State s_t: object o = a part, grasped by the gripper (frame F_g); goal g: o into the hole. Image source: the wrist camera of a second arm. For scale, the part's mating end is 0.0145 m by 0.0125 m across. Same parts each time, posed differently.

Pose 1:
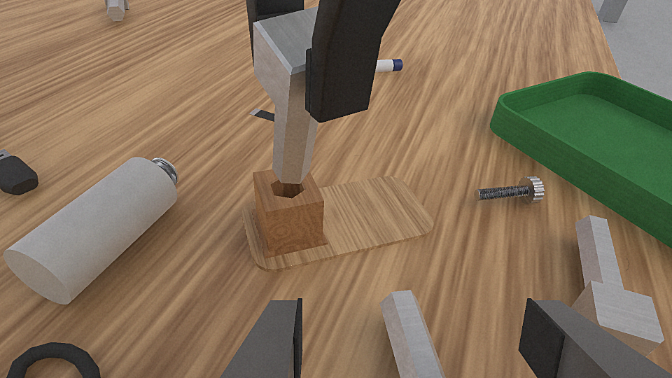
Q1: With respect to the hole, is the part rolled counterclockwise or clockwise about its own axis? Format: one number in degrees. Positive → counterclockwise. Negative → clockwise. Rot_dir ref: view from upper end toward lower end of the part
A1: 14
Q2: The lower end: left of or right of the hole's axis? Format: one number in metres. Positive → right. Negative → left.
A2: 0.002
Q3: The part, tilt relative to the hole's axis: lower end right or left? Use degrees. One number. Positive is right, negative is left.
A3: -4
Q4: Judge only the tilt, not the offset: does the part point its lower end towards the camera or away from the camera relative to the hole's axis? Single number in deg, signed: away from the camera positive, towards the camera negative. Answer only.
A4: 20
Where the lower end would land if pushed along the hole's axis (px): (291, 194)

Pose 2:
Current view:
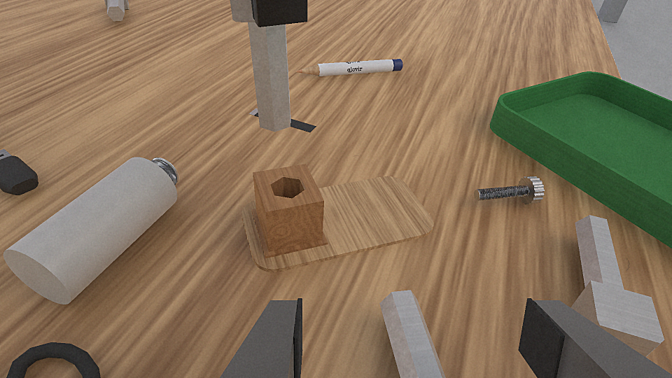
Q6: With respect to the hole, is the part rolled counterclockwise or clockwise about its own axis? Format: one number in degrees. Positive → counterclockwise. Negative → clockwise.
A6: -16
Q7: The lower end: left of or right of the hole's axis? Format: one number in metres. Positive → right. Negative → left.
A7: -0.004
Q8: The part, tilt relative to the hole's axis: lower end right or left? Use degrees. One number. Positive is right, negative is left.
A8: 2
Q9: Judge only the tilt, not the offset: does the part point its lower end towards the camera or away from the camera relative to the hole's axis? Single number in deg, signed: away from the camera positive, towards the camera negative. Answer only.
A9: 1
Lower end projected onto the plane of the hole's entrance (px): (277, 163)

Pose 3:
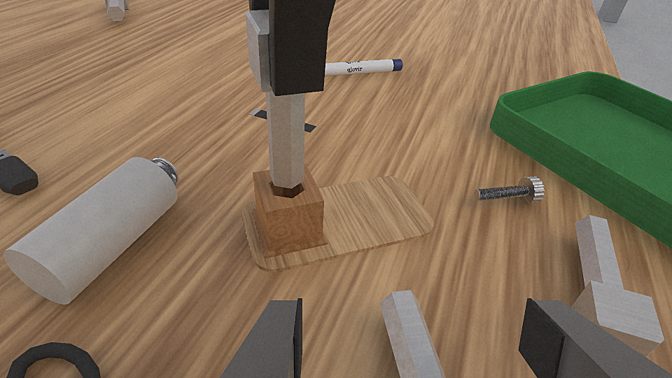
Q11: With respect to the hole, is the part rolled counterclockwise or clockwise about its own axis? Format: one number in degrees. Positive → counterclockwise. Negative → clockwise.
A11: 0
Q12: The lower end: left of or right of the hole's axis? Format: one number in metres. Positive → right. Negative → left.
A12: 0.000
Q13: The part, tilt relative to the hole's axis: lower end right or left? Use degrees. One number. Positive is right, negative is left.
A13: 0
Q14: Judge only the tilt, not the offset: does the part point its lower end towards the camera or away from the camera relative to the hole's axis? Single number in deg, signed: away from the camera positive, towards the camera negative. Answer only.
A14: 0
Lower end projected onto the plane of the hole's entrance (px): (287, 186)

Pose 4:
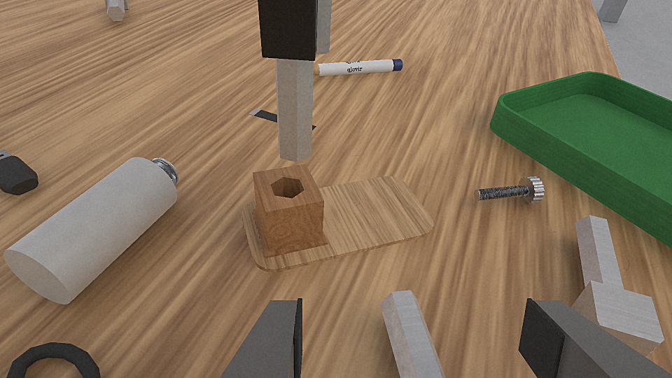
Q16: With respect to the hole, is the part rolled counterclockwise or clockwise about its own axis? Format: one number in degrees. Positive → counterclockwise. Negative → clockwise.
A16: -8
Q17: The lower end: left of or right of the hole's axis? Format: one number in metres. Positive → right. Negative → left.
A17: 0.003
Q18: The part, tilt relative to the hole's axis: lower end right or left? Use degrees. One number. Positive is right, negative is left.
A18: 0
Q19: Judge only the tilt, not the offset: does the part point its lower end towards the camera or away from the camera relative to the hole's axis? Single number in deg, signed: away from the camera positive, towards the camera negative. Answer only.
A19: 0
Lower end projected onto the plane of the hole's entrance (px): (295, 180)

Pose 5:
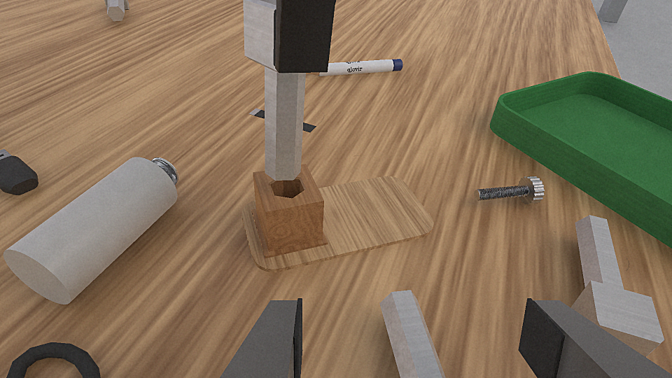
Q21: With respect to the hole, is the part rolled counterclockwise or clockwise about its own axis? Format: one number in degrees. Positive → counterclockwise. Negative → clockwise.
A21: 22
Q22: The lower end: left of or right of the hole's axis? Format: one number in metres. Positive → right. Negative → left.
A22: -0.002
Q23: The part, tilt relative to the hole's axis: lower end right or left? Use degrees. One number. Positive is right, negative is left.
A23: -3
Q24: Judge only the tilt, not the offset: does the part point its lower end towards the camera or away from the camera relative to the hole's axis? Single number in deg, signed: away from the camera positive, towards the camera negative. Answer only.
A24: -7
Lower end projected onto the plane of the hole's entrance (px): (283, 188)

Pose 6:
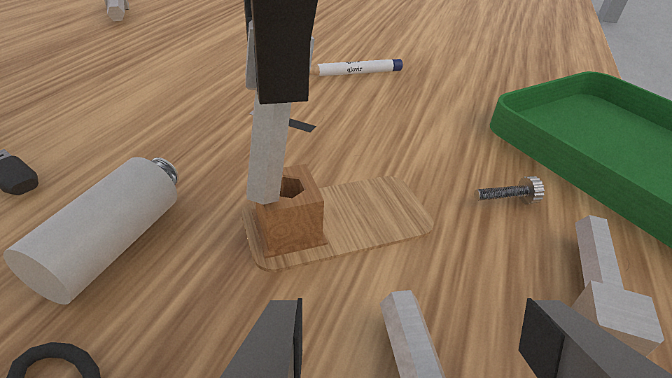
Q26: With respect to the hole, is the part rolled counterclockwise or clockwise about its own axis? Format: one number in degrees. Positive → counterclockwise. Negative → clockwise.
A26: -10
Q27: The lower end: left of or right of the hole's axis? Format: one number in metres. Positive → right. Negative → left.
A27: -0.010
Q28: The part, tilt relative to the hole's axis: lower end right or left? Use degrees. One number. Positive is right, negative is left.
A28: -9
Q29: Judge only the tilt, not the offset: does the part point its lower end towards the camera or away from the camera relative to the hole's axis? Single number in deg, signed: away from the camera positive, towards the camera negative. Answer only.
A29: -13
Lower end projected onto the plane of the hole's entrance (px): (262, 199)

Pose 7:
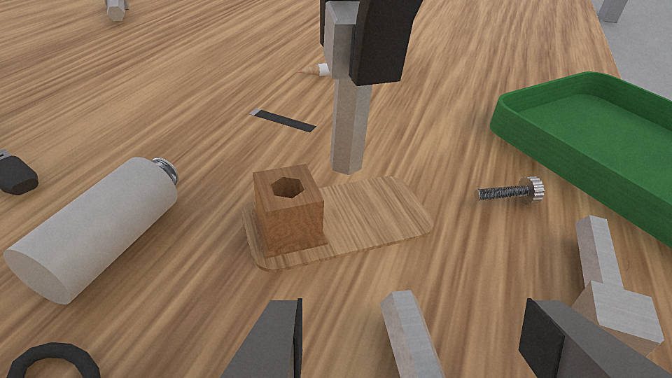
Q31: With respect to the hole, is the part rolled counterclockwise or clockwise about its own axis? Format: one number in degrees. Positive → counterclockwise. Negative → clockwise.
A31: -11
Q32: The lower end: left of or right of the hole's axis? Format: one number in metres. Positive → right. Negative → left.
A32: 0.024
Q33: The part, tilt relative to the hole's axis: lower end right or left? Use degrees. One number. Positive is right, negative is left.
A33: 0
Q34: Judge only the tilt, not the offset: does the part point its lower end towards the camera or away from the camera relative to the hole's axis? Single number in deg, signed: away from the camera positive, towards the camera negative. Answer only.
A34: 1
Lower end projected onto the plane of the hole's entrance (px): (344, 176)

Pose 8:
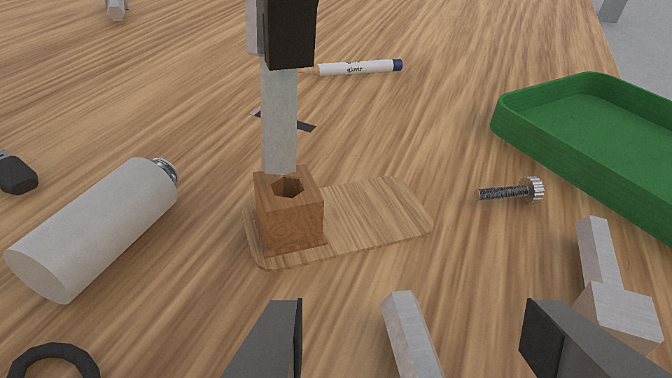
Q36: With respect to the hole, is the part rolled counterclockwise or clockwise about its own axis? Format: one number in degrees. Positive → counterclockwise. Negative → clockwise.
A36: 1
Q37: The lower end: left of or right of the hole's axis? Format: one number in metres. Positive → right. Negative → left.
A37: -0.003
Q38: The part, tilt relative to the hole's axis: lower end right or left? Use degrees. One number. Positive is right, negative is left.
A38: -2
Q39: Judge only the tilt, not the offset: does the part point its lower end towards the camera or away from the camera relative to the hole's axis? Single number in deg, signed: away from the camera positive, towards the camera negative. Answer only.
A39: -21
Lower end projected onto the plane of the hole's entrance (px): (279, 185)
